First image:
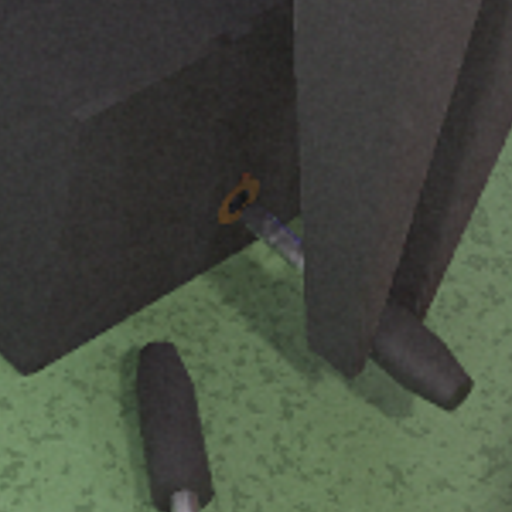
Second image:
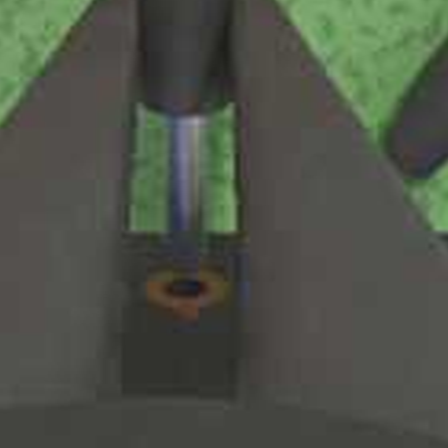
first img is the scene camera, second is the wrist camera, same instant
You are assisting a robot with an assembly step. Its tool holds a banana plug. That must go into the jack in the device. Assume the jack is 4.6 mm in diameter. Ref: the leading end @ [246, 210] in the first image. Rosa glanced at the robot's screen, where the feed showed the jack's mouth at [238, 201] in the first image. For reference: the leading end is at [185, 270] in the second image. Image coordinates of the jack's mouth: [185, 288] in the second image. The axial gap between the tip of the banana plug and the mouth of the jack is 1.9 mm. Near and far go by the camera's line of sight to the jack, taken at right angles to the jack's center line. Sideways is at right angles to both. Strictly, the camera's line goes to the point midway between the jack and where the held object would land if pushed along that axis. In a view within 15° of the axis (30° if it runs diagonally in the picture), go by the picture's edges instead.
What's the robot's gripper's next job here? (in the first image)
It's lined up and straight, so push it straight in.
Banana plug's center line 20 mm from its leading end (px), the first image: [341, 292]
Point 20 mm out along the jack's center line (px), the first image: [332, 283]
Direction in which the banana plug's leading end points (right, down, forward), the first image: [-0.66, -0.51, 0.55]
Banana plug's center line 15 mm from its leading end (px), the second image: [185, 129]
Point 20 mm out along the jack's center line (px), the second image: [185, 100]
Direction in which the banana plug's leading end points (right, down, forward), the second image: [0.00, 0.97, 0.25]
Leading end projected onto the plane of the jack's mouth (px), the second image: [185, 287]
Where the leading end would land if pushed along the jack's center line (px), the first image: [238, 202]
